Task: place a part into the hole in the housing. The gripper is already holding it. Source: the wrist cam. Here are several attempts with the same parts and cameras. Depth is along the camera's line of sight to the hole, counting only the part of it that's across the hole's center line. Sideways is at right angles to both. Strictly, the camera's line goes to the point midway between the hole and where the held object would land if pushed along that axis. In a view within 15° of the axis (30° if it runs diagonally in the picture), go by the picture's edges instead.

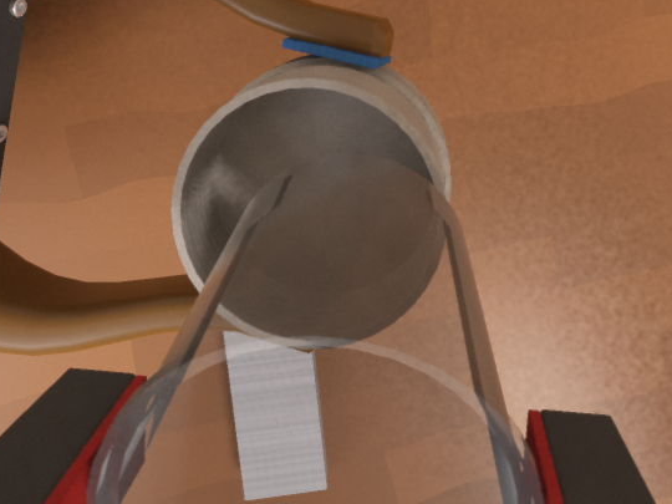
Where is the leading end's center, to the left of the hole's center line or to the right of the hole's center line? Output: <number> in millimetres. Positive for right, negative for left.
+9.6
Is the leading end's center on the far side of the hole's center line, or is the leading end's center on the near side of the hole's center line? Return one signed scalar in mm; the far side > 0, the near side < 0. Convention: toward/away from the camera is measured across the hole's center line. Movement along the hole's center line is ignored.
+3.0

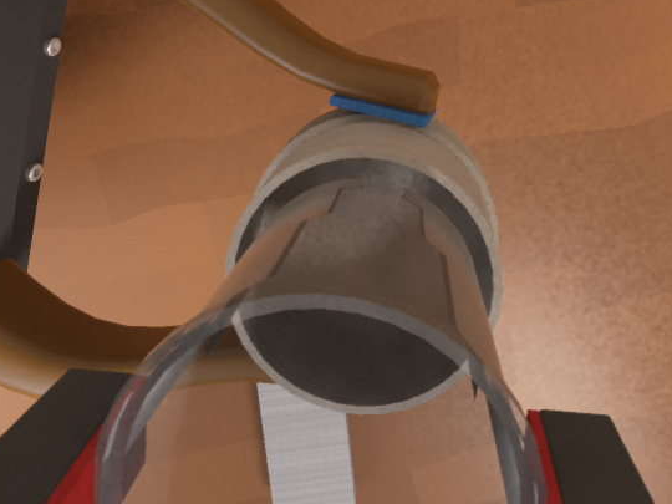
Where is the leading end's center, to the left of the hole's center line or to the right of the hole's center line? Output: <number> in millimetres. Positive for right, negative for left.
0.0
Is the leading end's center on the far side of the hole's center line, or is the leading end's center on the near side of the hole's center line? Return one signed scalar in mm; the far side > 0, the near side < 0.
0.0

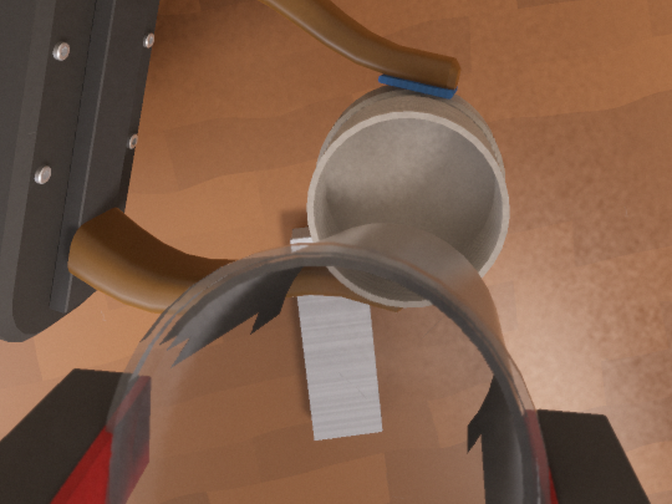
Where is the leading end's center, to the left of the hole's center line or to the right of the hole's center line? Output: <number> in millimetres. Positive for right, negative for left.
-2.0
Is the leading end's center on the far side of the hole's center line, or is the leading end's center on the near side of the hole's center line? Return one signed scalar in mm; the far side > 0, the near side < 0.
+5.9

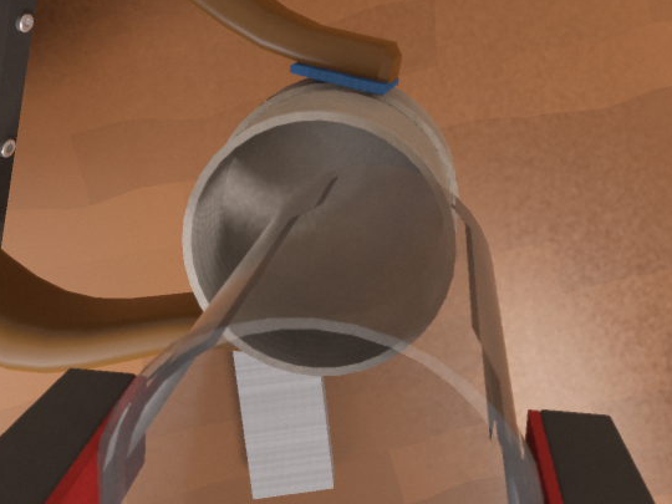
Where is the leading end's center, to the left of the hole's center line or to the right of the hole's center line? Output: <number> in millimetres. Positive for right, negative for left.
+11.0

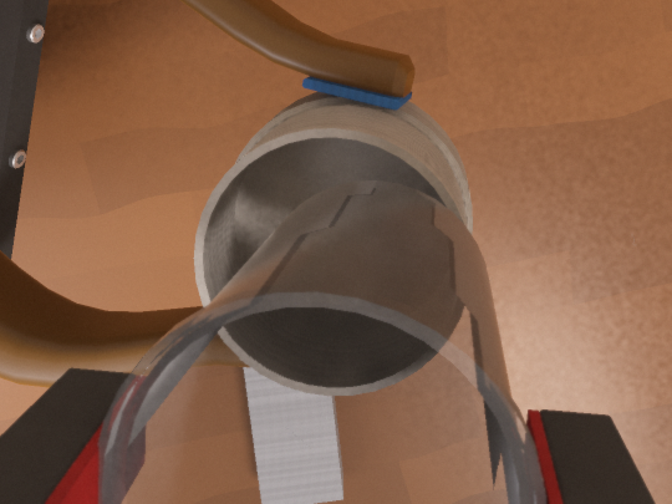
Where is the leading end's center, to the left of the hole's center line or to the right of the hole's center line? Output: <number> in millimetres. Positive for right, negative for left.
+8.3
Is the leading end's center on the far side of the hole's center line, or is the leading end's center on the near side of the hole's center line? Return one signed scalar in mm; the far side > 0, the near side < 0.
+1.7

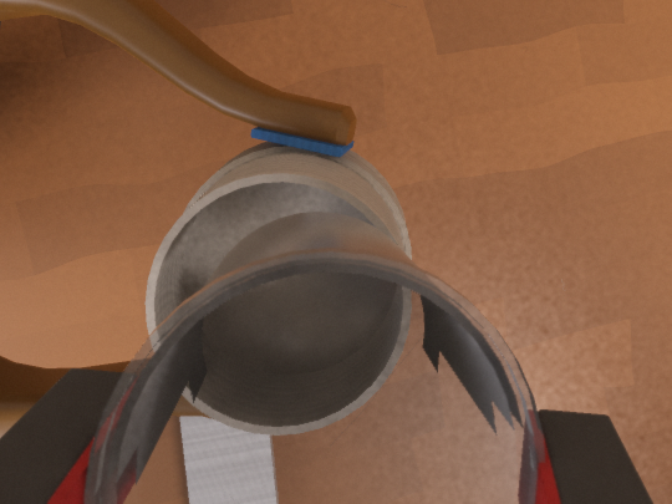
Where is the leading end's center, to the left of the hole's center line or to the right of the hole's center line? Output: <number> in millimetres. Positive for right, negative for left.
+7.1

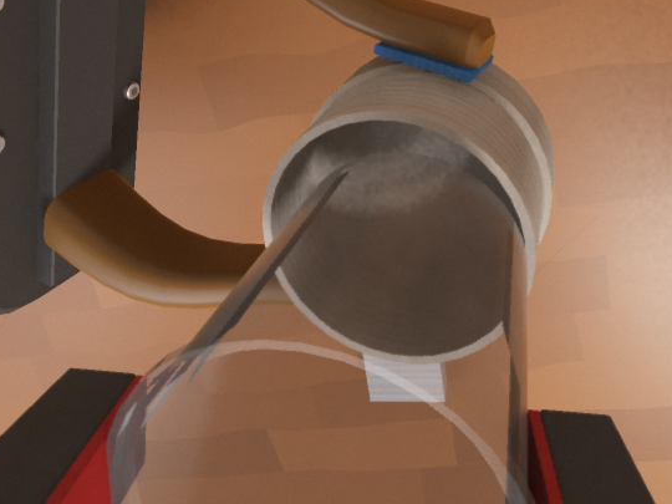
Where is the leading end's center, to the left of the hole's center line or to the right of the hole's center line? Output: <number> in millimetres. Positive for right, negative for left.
+3.6

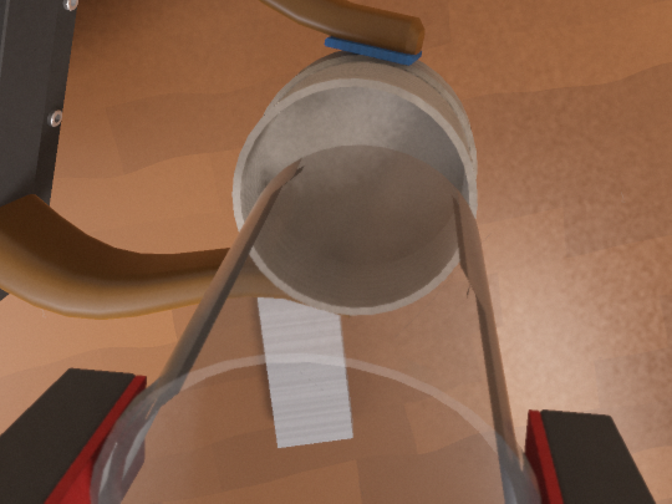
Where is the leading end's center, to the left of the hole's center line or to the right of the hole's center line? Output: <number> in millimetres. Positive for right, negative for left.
+3.9
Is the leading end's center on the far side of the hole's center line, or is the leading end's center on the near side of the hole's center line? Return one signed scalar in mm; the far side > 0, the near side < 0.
+0.6
